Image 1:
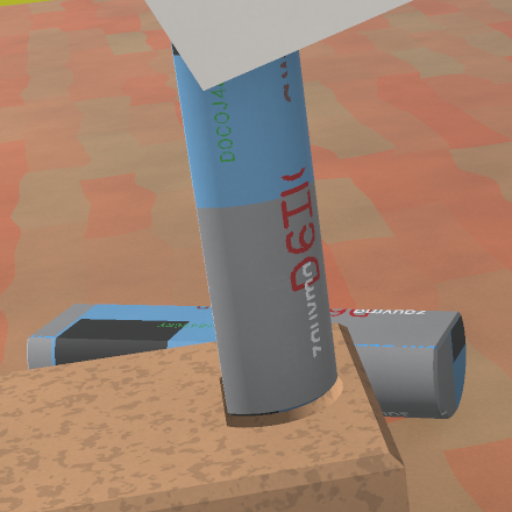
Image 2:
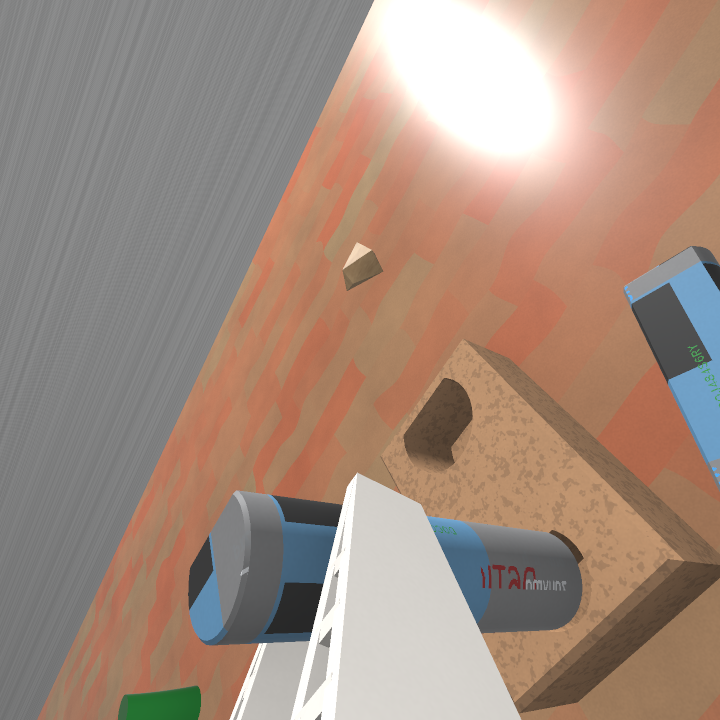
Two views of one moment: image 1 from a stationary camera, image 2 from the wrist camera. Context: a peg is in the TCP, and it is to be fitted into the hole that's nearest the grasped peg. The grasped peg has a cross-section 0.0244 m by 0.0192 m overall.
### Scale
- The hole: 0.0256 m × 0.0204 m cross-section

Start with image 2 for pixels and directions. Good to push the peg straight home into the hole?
Yes. It's lined up and straight, so guide it straight in.

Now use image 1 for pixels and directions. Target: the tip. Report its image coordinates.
[265, 386]

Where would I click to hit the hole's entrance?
[267, 394]

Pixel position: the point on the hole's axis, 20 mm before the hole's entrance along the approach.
[252, 283]

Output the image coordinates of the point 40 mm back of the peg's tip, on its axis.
[233, 156]

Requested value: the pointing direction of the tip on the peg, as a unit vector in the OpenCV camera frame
[0.07, 0.93, 0.37]

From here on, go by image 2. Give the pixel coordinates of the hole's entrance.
[545, 578]

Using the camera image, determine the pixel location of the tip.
[540, 578]

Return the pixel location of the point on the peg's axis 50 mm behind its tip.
[401, 571]

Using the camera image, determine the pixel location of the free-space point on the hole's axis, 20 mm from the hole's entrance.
[498, 575]

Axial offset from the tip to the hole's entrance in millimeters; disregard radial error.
1.7 mm

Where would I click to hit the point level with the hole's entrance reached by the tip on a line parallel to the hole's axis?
[544, 578]

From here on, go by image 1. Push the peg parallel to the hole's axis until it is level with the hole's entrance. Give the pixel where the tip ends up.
[267, 395]
